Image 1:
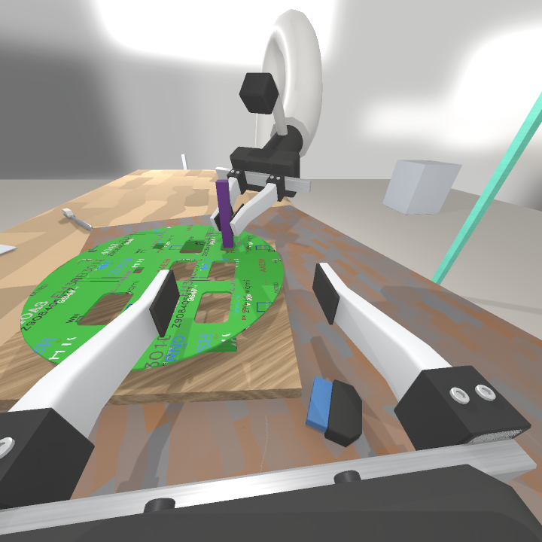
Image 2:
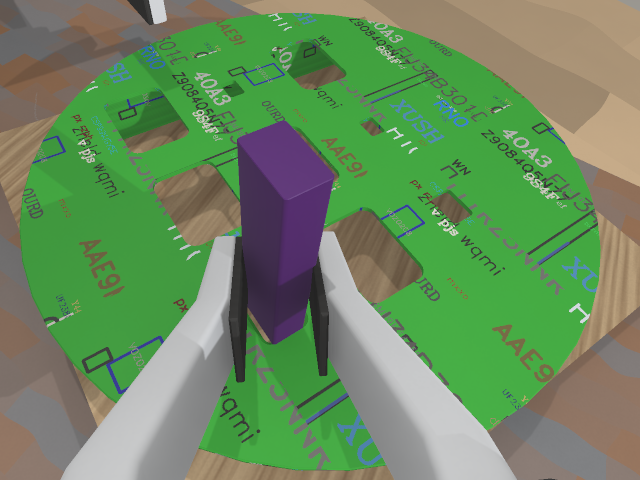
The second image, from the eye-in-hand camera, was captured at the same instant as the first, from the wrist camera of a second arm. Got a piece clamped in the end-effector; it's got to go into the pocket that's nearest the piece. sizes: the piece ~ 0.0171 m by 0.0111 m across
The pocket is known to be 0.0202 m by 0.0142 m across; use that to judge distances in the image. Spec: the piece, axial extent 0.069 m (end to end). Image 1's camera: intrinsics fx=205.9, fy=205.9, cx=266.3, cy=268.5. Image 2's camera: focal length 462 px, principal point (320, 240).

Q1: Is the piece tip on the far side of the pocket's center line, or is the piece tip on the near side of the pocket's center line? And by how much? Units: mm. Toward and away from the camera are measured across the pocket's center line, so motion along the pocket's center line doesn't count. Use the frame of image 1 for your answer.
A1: far side, 2.8 mm
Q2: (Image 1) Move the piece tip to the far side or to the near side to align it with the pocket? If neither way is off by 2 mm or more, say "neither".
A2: near side
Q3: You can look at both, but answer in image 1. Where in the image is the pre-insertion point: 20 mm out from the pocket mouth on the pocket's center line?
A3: (226, 229)
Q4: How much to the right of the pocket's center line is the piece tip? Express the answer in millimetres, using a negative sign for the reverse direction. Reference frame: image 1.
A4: 1.2
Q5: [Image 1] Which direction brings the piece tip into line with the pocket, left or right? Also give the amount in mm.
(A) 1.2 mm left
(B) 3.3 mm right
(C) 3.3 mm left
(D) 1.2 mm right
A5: A
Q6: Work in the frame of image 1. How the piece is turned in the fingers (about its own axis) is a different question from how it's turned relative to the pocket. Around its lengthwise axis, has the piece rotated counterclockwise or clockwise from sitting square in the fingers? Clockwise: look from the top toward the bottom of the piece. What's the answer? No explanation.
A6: counterclockwise
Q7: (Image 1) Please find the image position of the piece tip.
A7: (228, 244)
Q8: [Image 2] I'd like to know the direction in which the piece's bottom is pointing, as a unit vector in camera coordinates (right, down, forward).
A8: [-0.11, 0.55, 0.83]
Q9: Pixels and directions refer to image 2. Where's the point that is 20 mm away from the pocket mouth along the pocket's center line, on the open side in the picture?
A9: (270, 274)
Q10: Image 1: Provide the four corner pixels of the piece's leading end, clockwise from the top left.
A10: (224, 241), (234, 241), (233, 247), (223, 248)
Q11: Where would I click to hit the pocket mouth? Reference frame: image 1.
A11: (227, 246)
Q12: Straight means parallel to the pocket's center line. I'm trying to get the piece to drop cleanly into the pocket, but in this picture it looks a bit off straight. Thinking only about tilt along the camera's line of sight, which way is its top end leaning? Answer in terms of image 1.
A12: Away from the camera
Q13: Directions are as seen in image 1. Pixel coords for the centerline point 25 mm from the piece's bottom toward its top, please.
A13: (226, 224)
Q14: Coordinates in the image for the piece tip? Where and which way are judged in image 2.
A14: (273, 314)
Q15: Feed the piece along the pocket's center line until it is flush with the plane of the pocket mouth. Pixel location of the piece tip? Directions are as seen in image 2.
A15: (273, 315)
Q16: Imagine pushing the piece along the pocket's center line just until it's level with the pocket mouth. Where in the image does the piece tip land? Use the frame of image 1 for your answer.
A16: (228, 245)
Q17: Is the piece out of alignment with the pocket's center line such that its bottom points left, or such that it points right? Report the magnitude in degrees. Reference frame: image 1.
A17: right, 1.2 deg
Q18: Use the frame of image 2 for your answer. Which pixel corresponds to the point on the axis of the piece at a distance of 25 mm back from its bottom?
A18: (276, 274)
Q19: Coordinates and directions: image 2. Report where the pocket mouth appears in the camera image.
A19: (271, 306)
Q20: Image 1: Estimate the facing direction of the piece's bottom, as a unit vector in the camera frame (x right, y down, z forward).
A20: [0.00, 0.85, 0.53]
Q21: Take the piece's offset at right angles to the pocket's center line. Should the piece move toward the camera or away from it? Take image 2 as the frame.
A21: away
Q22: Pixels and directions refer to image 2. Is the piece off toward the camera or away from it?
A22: toward
